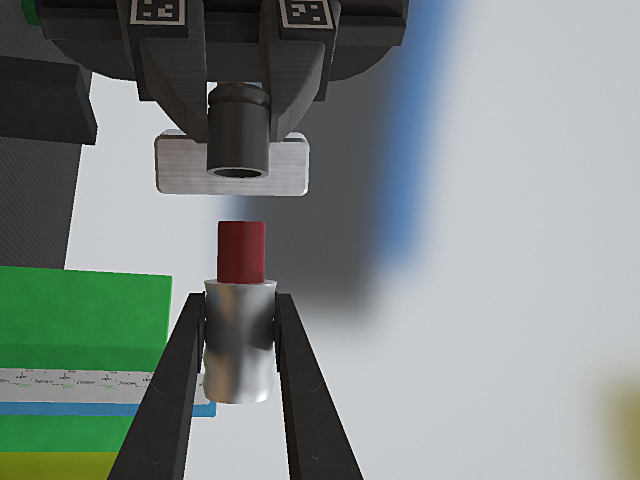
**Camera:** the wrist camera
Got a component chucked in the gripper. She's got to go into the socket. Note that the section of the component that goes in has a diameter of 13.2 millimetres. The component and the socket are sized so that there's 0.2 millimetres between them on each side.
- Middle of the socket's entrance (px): (237, 173)
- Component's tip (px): (241, 221)
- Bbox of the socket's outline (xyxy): [213, 168, 261, 177]
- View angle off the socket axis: 79.4 degrees
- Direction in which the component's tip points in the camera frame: [0.02, -1.00, -0.02]
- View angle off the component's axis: 89.4 degrees
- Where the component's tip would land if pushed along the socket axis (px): (242, 172)
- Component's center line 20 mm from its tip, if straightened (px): (240, 293)

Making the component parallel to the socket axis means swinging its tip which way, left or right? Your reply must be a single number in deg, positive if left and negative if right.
0.0

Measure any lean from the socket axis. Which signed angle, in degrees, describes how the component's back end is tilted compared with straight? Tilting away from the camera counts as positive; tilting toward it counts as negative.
+5.4°
